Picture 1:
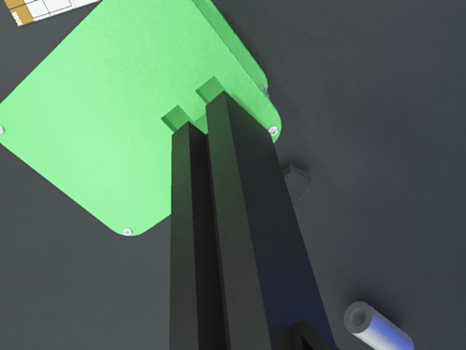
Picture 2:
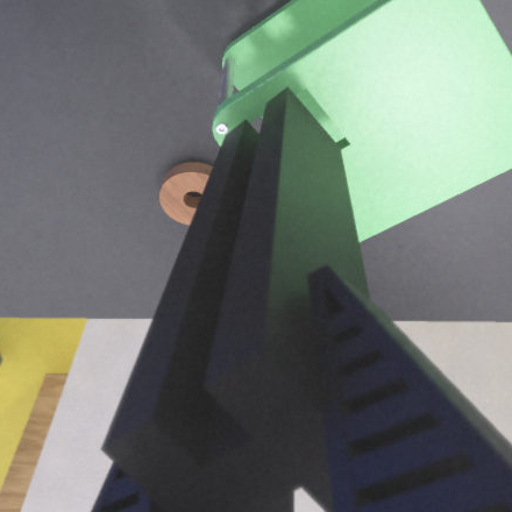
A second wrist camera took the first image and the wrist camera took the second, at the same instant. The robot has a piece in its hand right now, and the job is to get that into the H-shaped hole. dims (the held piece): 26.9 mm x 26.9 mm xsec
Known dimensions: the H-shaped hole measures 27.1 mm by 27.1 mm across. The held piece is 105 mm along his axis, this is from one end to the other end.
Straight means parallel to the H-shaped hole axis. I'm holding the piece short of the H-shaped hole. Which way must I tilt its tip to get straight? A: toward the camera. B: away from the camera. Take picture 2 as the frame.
A

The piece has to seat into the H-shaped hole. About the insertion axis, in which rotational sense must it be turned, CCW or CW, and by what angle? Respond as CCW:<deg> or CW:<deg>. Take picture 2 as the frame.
CW:4

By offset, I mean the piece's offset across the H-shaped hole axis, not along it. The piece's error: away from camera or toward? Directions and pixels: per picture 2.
Toward the camera.

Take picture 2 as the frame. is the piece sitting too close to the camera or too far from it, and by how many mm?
too close to the camera, 2.5 mm

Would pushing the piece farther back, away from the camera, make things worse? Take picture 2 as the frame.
No

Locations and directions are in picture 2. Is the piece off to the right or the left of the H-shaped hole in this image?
The left

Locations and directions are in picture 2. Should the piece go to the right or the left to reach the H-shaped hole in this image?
The right

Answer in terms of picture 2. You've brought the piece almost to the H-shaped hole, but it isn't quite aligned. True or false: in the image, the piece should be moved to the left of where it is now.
False

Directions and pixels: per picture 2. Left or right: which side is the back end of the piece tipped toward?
Left

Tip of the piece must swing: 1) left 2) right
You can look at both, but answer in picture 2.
1
